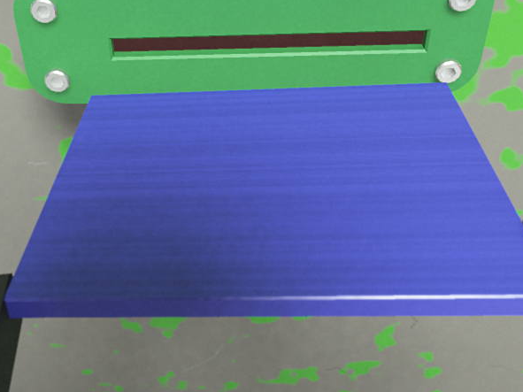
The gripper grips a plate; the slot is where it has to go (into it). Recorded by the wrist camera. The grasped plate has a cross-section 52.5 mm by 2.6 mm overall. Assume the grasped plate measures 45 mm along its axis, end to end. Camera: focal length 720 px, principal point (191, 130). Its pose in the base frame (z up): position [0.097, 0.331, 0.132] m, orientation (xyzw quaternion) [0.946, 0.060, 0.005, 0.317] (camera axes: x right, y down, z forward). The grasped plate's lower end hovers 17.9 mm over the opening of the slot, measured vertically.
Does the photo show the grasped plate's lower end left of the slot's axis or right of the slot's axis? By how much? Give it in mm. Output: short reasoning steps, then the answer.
Leading end at (264, 96), slot at (267, 45)
Gap along the axis ≈ 17.9 mm
Pushed straight in, it lands at (259, 36)
Its miss has a component of 7.4 px left
Scale that way ≈ 5.91 px/mm
Offset = 7.4 / 5.91 = 1.3 mm
Answer: Left, 1.3 mm
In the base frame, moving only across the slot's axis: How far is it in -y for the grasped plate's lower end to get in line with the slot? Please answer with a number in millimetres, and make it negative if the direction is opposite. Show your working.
Move right ≈ 1.3 mm, along [0.97, 0.26, 0.00]
Move away from the camera ≈ 1.9 mm, along [0.26, -0.97, 0.00]
y: 1.3 × 0.26 + 1.9 × -0.97 = -1.5 mm
Answer: +1.5
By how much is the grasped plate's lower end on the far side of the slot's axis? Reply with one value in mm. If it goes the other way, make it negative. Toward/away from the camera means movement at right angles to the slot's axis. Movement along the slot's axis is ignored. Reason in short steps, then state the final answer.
Leading end at (264, 96), slot at (267, 45)
Gap along the axis ≈ 17.9 mm
Pushed straight in, it lands at (259, 36)
Its miss has a component of 9.6 px toward the camera
Scale that way ≈ 5.11 px/mm
Offset = 9.6 / 5.11 = 1.9 mm
Answer: -1.9
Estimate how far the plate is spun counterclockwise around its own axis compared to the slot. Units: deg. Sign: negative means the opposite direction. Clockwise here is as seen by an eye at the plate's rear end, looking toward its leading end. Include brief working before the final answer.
Across its leading end, its midline runs from (92, 102) to (445, 89)
Matched to the slot, that would run from (91, 96) to (444, 95)
So it's rolled about 2° counterclockwise
Answer: +2
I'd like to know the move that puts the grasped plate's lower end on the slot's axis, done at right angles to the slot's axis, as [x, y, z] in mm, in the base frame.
[1.7, -1.5, 0.0]
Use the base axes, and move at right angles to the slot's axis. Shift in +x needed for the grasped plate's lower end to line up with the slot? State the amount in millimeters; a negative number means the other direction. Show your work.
Move right ≈ 1.3 mm, along [0.97, 0.26, 0.00]
Move away from the camera ≈ 1.9 mm, along [0.26, -0.97, 0.00]
x: 1.3 × 0.97 + 1.9 × 0.26 = 1.8 mm
Answer: +1.8
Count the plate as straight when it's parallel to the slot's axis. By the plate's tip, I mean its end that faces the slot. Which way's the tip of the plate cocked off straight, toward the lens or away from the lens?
Away
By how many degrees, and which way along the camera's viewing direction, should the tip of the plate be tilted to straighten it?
8° toward the camera
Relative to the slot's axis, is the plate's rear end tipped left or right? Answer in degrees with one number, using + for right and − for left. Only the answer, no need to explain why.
-1
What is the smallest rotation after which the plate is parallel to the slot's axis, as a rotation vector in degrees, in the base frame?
[7, 3, 0]
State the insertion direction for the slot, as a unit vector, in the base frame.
[0.00, 0.00, -1.00]
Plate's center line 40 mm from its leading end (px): (270, 273)
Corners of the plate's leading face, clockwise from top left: (91, 94), (446, 81), (444, 97), (93, 109)
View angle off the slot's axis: 30°
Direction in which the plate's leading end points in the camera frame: [0.07, -0.49, 0.87]
